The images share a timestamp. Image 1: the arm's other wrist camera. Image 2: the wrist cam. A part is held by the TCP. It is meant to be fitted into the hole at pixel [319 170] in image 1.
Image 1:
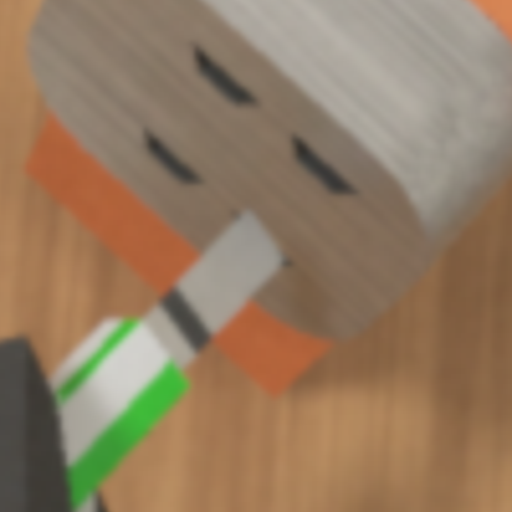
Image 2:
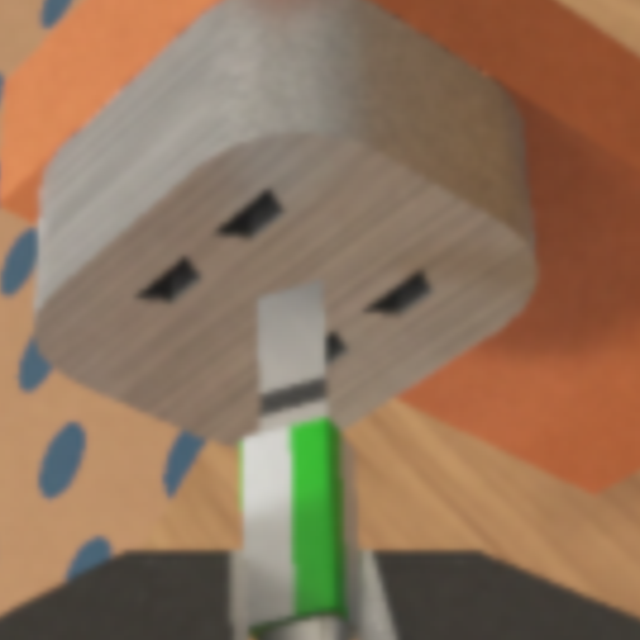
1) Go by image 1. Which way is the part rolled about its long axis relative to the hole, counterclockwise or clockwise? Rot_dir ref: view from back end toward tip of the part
Clockwise
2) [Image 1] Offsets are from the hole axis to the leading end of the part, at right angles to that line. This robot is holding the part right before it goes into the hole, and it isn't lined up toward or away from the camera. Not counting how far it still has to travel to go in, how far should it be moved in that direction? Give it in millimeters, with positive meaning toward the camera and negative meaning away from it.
+4 mm
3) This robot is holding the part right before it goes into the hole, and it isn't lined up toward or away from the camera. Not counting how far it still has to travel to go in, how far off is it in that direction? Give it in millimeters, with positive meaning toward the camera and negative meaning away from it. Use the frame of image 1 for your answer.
-4 mm
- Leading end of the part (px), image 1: (260, 233)
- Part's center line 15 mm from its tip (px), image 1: (147, 353)
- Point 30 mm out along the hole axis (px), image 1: (87, 417)
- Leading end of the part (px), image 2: (295, 295)
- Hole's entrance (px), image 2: (254, 218)
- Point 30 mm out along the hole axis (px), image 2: (258, 529)
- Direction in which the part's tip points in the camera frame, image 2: [0.00, -0.87, 0.49]
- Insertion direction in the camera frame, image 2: [0.00, -0.87, 0.49]
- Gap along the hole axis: 6 mm
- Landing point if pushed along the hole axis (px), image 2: (293, 240)
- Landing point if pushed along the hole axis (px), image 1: (301, 189)
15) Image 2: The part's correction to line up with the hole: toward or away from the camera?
Toward
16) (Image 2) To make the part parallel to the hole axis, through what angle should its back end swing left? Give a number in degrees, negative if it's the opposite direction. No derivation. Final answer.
0
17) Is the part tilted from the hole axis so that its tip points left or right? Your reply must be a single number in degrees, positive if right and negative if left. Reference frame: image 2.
0
